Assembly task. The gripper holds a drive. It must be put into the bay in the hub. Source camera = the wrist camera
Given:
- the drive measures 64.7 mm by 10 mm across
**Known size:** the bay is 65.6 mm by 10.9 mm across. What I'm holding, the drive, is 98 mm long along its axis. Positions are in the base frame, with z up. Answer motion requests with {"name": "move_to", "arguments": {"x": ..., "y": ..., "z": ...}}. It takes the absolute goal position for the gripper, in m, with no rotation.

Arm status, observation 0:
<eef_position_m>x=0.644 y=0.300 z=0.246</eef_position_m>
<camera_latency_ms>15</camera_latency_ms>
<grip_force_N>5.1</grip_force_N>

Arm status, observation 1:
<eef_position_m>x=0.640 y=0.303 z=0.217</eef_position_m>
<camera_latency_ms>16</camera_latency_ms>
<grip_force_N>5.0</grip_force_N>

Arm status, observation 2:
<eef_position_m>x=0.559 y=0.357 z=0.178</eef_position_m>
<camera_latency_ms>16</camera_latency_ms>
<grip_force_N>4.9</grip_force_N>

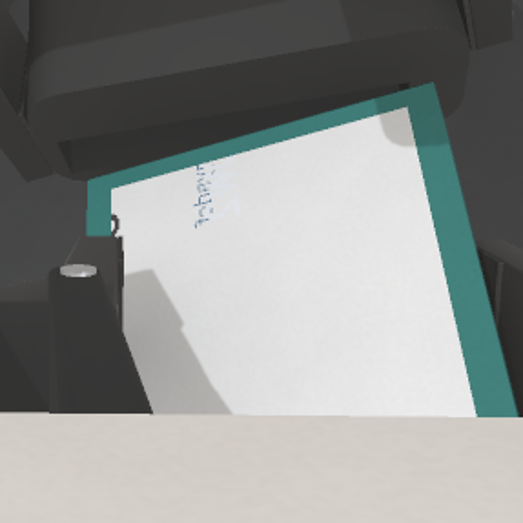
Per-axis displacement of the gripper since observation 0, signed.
x=-0.085 y=0.057 z=-0.068

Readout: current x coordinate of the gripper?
0.559 m
